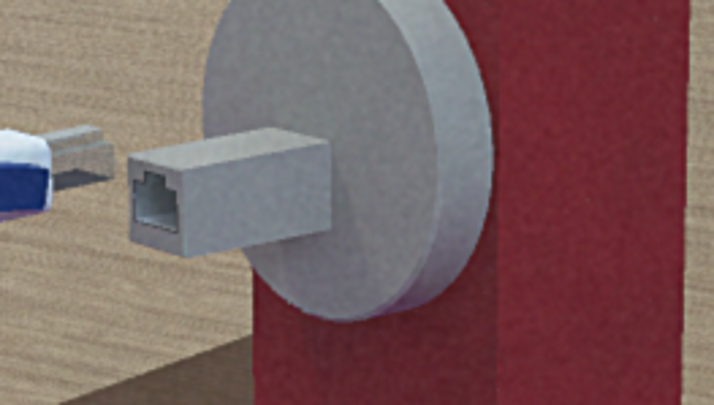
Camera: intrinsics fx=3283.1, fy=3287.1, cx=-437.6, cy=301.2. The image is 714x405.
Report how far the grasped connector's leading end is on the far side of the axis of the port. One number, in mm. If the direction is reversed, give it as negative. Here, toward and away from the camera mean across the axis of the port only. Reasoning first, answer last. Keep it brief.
Tip at [96, 156], port at [155, 206]
Gap along the axis ≈ 4.6 mm
Pushed straight in, it lands at [117, 152]
Its miss has a component of 27.4 px away from the camera
Scale that way ≈ 3.19 px/mm
Offset = 27.4 / 3.19 = 8.6 mm
Final answer: +8.6

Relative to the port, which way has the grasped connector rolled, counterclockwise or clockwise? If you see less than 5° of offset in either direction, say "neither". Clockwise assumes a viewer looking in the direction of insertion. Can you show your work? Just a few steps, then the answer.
Across its tip, its midline runs from [95, 132] to [97, 179]
Matched to the port, that would run from [95, 132] to [97, 179]
So it's rolled about 0°
Final answer: neither
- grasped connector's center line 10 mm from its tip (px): [51, 165]
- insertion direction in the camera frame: [0.89, -0.17, 0.42]
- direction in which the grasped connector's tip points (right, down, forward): [0.89, -0.19, 0.42]
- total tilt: 1°
